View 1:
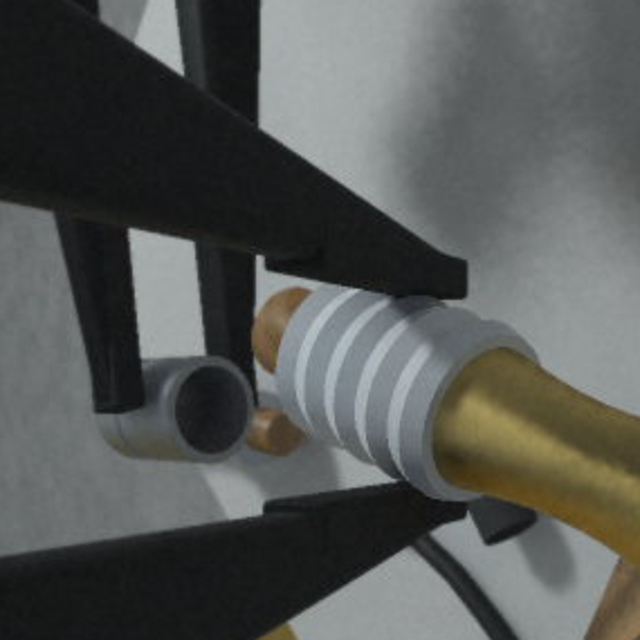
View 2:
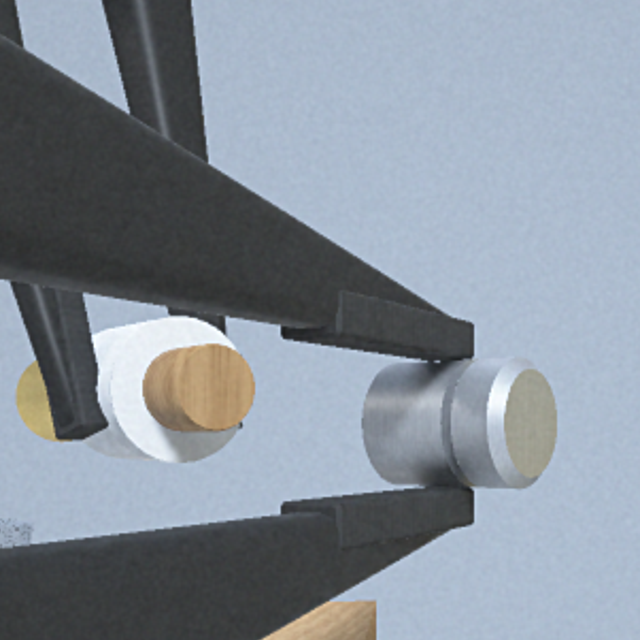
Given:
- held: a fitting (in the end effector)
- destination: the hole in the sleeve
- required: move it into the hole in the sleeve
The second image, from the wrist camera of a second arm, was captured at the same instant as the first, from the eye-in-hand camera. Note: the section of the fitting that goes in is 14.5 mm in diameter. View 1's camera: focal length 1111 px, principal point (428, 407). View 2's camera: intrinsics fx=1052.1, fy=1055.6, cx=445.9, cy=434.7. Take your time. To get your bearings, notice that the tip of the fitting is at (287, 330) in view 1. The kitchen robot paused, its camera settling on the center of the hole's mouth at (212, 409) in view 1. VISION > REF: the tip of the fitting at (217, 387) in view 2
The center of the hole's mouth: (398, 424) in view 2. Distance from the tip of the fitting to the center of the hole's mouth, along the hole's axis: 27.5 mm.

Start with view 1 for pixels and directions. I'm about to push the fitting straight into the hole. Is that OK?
No. Swing the fitting's tail end 18° toward the top of the picture, pivoting on its tip. Move the fitting 13 mm toward the bottom of the picture and 6 mm to the far side. Then slide it straight in.
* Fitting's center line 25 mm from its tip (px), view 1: (395, 378)
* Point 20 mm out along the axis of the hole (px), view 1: (286, 410)
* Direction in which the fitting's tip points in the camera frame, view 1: [-0.69, -0.32, 0.65]
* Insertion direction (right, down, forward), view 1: [-0.74, -0.01, 0.68]
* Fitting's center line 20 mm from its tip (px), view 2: (168, 390)
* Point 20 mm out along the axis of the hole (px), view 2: (303, 424)
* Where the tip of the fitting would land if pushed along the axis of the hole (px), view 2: (347, 382)
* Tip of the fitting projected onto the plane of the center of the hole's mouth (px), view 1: (184, 337)
